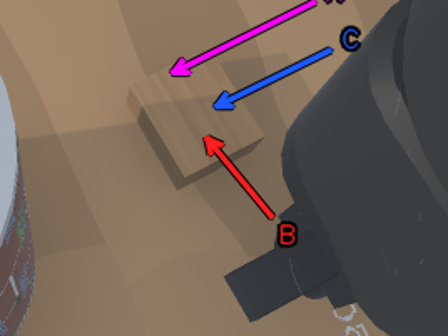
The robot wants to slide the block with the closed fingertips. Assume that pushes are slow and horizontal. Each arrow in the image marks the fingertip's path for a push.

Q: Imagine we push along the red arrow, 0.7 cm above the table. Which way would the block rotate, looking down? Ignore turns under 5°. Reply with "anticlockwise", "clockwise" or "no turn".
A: no turn
